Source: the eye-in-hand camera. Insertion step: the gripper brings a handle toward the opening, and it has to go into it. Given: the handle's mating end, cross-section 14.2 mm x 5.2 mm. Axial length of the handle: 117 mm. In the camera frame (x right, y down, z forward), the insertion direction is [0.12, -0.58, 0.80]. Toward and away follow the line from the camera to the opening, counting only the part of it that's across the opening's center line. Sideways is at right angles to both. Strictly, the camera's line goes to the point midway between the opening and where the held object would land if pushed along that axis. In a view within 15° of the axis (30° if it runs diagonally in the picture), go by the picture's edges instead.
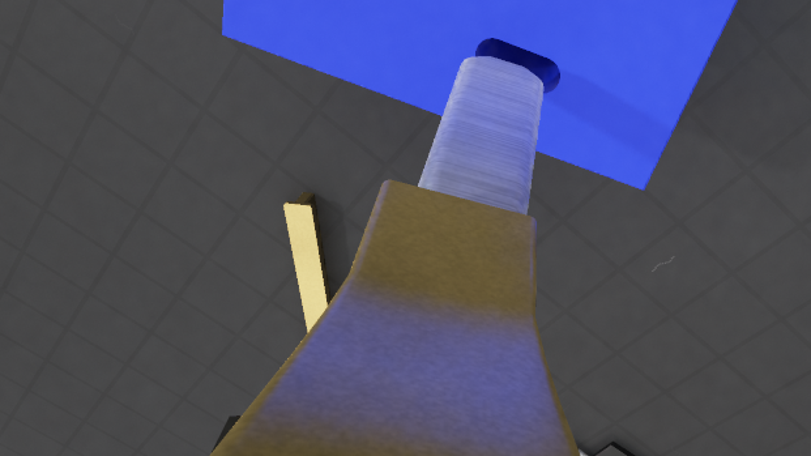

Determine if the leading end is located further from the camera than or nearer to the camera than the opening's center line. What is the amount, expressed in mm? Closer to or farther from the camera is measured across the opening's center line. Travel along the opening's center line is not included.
nearer, 0.5 mm
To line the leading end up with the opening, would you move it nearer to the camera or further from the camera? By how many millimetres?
further, 0.5 mm
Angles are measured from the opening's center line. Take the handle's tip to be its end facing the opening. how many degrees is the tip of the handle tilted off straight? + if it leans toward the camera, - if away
+3.9°
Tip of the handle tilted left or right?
Left
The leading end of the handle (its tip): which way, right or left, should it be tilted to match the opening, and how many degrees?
Right, 5.4°
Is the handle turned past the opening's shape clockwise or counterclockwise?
counterclockwise
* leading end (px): [504, 69]
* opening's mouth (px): [517, 66]
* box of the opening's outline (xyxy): [475, 38, 560, 93]
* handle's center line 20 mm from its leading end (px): [490, 128]
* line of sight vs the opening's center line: 20.2°
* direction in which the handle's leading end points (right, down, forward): [0.06, -0.67, 0.74]
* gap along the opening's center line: 5.8 mm
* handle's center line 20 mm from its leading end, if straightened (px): [482, 115]
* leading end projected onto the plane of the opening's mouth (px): [509, 58]
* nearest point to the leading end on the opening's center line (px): [512, 77]
